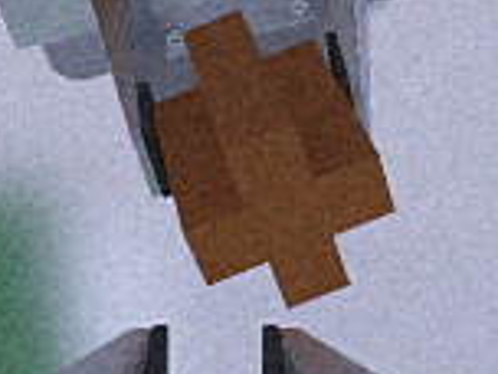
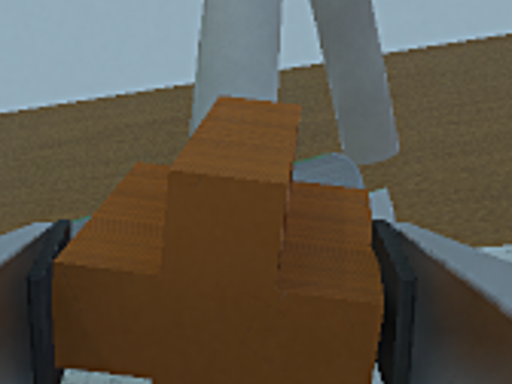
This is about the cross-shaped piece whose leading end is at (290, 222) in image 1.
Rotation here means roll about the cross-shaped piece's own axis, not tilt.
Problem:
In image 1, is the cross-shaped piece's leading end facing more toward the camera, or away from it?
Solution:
toward
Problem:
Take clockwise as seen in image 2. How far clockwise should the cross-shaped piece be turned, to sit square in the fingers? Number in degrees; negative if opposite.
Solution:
-6
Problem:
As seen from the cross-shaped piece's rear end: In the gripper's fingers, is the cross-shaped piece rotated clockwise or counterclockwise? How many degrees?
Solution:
6° clockwise
